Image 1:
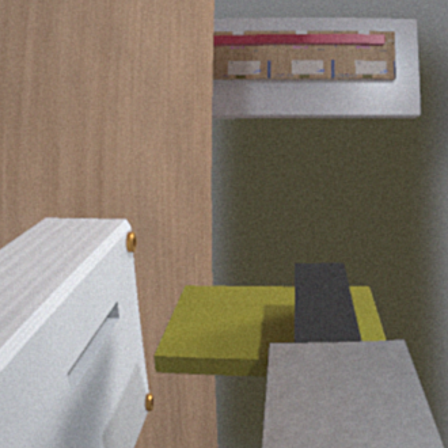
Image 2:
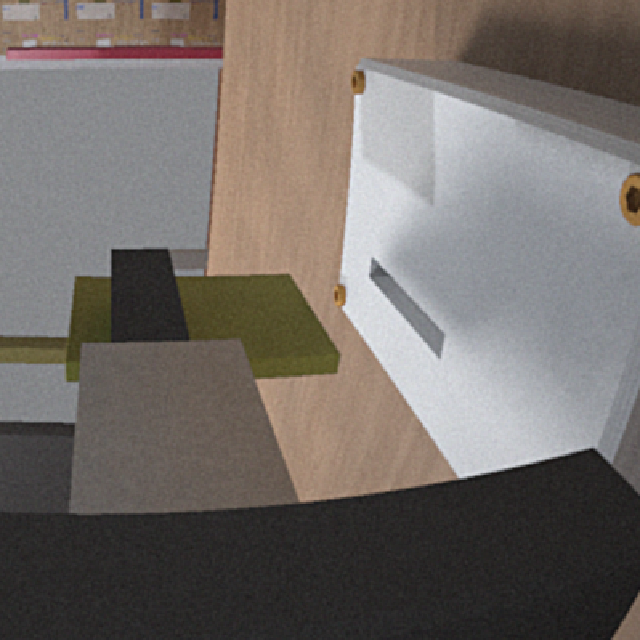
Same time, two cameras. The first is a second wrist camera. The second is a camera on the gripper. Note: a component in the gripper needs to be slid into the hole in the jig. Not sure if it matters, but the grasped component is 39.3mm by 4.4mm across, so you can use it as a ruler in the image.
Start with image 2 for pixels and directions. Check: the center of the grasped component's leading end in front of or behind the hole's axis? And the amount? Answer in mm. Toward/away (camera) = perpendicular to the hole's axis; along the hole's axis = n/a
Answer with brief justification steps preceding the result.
Image 2: leading end at (311,318), hole at (402,302)
Image 1: leading end at (171,323), hole at (96,342)
Let g be the gap along the axis, d the offset away from image 2's camera, and s the offset downward in image 2
s ≈ 2.0 mm
In image 2 it looks 19.5 mm out along the axis: 0.91 g + 0.41 d = 19.5
In image 1 it looks -5.6 mm across the axis (down is positive): -0.83 d - 0.56 s = -5.6
Solving: g = 19.0 mm, d = 5.4 mm
Answer: 5.4 mm behind

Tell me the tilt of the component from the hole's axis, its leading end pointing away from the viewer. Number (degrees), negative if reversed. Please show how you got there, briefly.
If it were straight, the component would be seen about 73° from end-on
It's seen about 73° from end-on
Its rear end leans 73 - 73 = 0°
Answer: 0

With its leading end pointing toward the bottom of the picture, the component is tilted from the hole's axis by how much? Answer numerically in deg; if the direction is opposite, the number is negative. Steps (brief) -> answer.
Leading end at (311,318)
50 mm back along its center line: (74,323)
If it were straight, that would be at (74,325)
The difference has a component of 1.9 px toward the top of the picture
At about 4.81 px/mm, that's 1.9 / 4.81 = 0.4 mm
Its rear end leans asin(0.4 / 50) = 0° that way
Answer: 0

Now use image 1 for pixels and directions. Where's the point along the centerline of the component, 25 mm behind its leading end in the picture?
(272,326)

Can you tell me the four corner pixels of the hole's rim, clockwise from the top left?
(117,300), (119,318), (71,395), (67,373)

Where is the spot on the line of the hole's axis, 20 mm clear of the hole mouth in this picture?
(174,346)

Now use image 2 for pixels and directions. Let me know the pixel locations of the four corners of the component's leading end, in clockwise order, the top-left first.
(290,273), (341,353), (338,373), (288,290)

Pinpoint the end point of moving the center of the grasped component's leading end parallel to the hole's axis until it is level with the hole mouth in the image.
(393,312)

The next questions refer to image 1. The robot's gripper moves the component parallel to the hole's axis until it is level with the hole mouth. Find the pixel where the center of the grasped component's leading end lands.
(99,320)
